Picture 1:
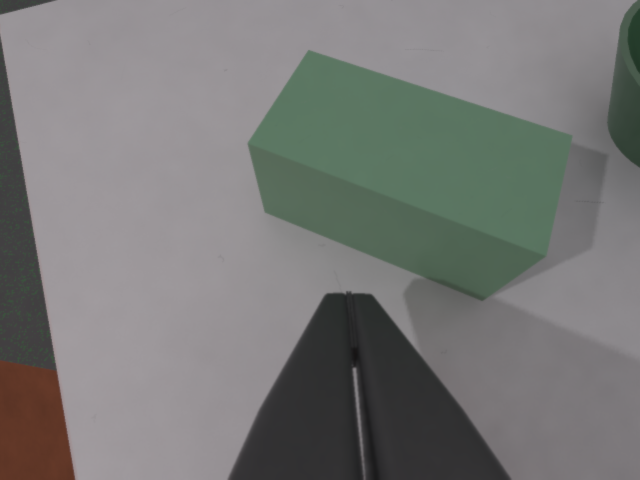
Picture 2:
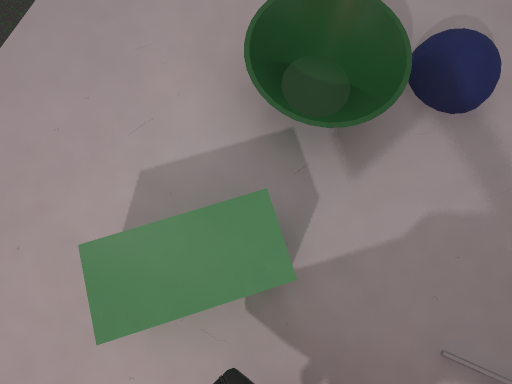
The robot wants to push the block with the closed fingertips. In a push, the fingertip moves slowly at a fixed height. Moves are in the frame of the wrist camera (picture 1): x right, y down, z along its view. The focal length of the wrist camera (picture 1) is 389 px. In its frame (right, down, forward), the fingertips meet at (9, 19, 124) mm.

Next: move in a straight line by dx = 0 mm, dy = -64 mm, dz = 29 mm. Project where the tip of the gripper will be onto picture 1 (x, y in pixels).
(343, 126)

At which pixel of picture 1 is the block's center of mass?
(398, 179)

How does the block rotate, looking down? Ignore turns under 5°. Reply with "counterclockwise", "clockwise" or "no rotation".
clockwise

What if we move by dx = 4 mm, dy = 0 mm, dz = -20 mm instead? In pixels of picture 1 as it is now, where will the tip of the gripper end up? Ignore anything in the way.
(369, 312)

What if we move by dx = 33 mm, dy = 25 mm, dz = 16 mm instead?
(436, 362)
